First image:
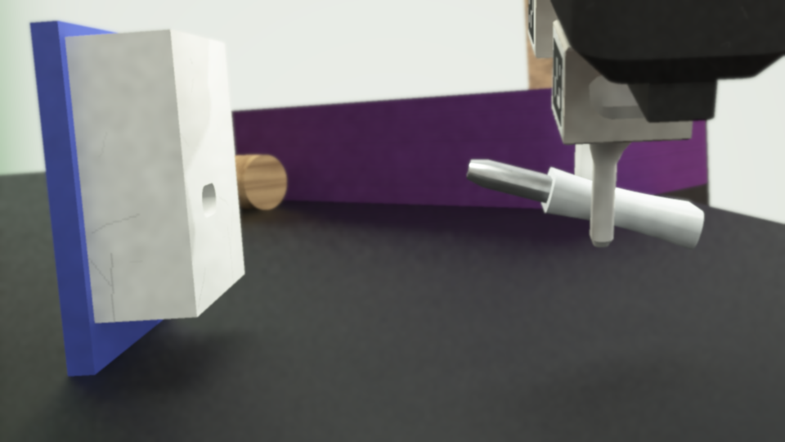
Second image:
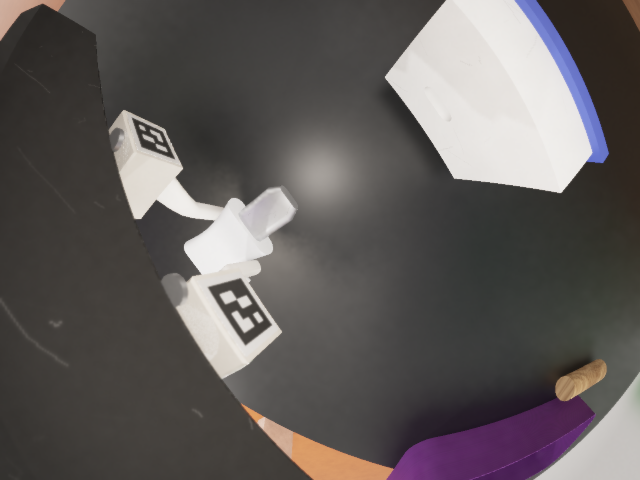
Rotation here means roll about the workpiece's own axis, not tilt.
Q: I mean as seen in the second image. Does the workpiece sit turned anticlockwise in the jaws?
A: yes
